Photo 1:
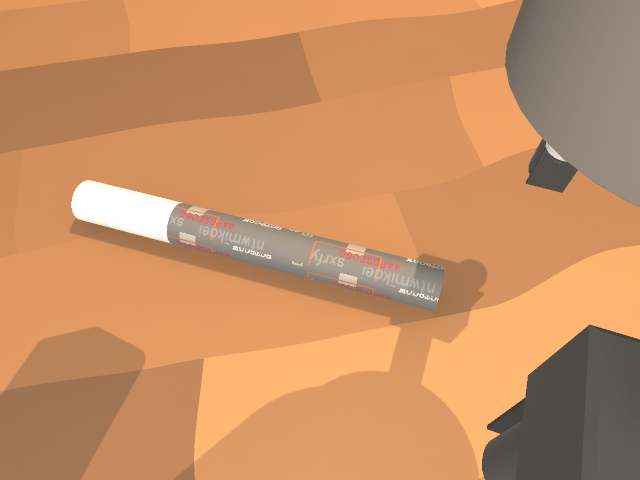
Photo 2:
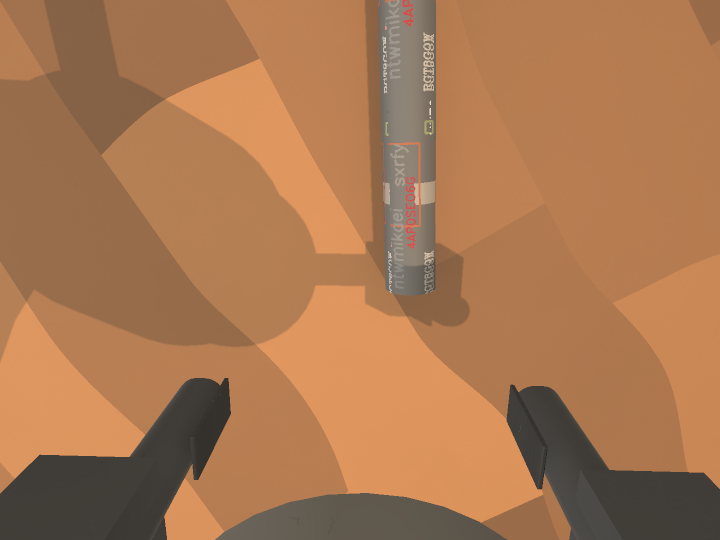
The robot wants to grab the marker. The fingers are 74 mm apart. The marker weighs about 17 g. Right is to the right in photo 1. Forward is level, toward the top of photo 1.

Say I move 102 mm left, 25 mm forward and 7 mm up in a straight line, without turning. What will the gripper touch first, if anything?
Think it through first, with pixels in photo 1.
Path of the gripper's tip: [530, 292] to [155, 204]
Height above the table: 44 mm to 50 mm
Nothing is in the way.
Answer: Nothing
